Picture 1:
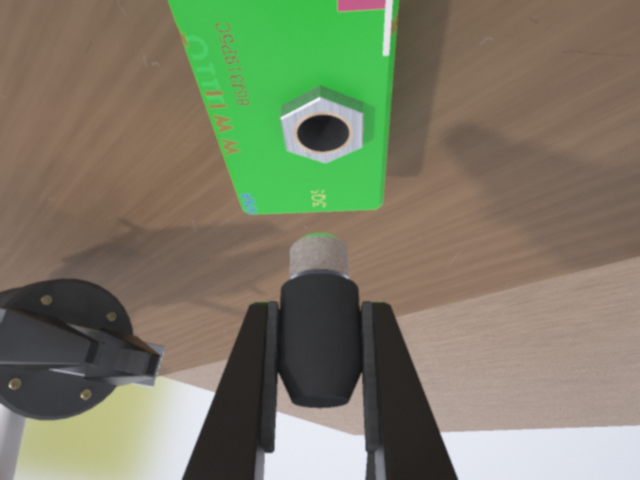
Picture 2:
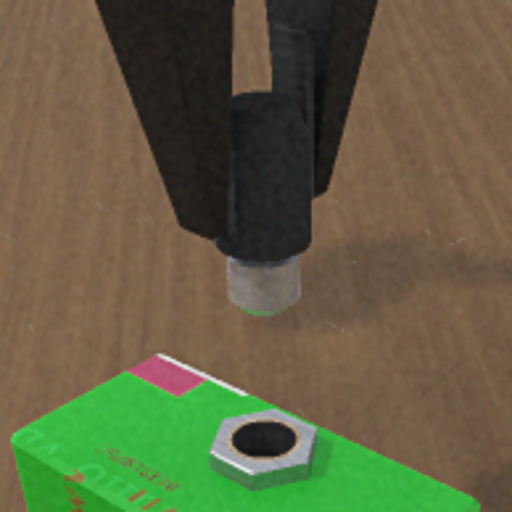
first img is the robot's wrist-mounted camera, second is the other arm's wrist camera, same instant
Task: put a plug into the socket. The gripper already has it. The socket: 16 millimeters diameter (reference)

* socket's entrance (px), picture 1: (323, 133)
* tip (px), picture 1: (319, 243)
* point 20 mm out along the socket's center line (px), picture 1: (323, 186)
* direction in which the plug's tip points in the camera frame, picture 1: [-0.01, -0.85, 0.52]
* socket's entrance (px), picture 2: (264, 439)
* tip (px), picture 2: (264, 303)
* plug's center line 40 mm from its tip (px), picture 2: (260, 107)
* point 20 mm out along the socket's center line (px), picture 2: (262, 367)
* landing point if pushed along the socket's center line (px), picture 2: (268, 445)
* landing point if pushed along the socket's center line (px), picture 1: (319, 139)
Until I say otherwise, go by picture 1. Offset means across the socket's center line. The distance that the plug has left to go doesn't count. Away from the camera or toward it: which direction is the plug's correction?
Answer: Toward the camera.
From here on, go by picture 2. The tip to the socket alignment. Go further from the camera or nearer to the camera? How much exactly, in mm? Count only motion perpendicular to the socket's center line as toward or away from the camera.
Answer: further, 2.7 mm
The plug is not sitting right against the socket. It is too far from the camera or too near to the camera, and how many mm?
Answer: Too near to the camera, by 2.7 mm.
